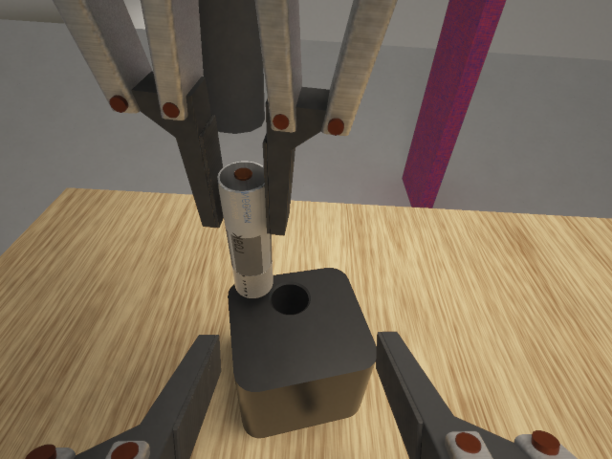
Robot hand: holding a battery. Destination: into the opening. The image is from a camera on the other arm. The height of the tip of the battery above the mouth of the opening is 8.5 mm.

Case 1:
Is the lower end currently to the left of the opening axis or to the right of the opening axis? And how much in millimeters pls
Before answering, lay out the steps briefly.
Lower end at (254, 282), opening at (290, 297)
Gap along the axis ≈ 8.5 mm
Pushed straight in, it lands at (254, 293)
Its miss has a component of 35.0 px to the left
Scale that way ≈ 2.01 px/mm
Offset = 35.0 / 2.01 = 17.4 mm
So: Left, 17.4 mm
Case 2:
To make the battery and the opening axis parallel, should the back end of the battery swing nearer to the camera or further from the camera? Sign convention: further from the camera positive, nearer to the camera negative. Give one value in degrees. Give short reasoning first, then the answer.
If it were straight, the battery would be seen about 40° from end-on
It's seen about 35° from end-on
Its back end leans 40 - 35 = 5° nearer to the camera, so its lower end points further from the camera
So: 5
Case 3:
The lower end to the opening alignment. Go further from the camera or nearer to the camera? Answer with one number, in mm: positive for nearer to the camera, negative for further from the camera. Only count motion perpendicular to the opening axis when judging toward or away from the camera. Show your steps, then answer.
Lower end at (254, 282), opening at (290, 297)
Gap along the axis ≈ 8.5 mm
Pushed straight in, it lands at (254, 293)
Its miss has a component of 5.4 px further from the camera
Scale that way ≈ 1.6 px/mm
Offset = 5.4 / 1.6 = 3.4 mm
So: 3.4
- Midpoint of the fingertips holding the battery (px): (247, 219)
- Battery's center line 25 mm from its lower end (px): (250, 249)
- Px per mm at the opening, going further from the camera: 1.6
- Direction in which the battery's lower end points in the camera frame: [-0.06, 0.70, 0.71]
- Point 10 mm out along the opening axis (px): (290, 284)
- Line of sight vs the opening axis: 38 deg
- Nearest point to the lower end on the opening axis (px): (290, 286)
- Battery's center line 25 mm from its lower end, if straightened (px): (251, 245)
